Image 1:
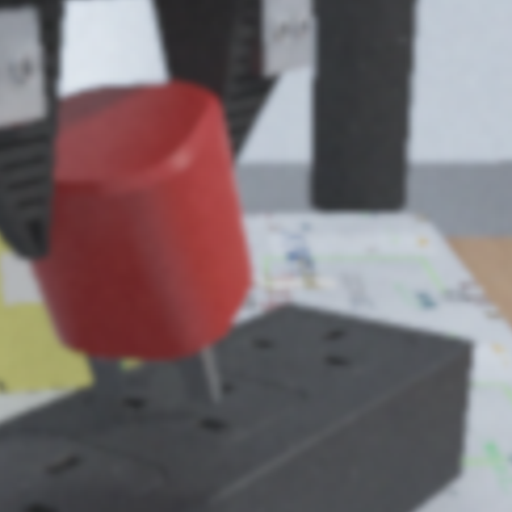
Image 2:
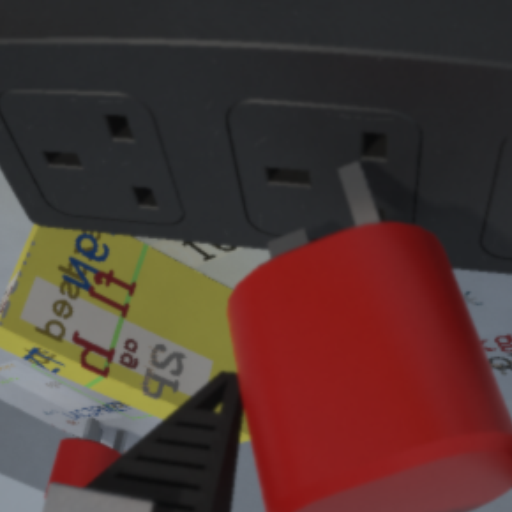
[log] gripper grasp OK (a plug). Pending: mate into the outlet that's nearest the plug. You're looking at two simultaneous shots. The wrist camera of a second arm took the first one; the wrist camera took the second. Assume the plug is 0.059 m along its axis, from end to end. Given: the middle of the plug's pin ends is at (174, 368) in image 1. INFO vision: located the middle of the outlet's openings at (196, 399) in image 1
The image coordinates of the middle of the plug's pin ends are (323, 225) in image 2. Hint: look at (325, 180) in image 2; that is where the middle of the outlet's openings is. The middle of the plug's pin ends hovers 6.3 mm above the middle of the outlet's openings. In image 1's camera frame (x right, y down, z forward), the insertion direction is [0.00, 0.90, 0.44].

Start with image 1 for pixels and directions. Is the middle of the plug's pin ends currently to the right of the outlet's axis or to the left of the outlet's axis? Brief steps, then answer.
Leading end at (174, 368), outlet at (196, 399)
Gap along the axis ≈ 6.3 mm
Pushed straight in, it lands at (174, 394)
Its miss has a component of 21.9 px to the left
Scale that way ≈ 4.42 px/mm
Offset = 21.9 / 4.42 = 5.0 mm
Final answer: Left
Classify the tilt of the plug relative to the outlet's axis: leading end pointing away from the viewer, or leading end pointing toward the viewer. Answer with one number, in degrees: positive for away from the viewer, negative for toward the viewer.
18
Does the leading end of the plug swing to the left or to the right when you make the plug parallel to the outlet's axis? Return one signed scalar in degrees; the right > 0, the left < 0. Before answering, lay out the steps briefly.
Leading end at (174, 368)
50 mm back along its center line: (117, 169)
If it were straight, that would be at (167, 137)
The difference has a component of 49.3 px to the left
At about 5.02 px/mm, that's 49.3 / 5.02 = 9.8 mm
Its back end leans asin(9.8 / 50) = 11° that way, so its leading end points to the right
Final answer: -11
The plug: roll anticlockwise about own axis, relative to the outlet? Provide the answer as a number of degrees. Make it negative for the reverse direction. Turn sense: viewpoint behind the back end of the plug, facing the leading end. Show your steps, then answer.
Across its leading end, its midline runs from (117, 364) to (232, 372)
Matched to the outlet, that would run from (126, 353) to (224, 383)
So it's rolled about 16° anticlockwise
Final answer: 16
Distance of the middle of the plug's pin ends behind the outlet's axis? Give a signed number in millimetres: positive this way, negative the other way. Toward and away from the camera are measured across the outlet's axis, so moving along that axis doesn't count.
3.6
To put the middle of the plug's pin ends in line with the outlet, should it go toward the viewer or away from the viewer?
Toward
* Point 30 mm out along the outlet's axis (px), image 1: (194, 268)
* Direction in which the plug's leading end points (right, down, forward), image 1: [0.17, 0.69, 0.70]
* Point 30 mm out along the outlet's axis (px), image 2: (299, 313)
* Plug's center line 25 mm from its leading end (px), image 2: (354, 330)
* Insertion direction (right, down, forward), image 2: [0.12, -0.82, 0.56]
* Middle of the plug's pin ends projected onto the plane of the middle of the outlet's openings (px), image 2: (328, 200)
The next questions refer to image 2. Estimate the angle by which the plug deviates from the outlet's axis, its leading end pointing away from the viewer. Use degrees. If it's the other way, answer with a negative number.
6
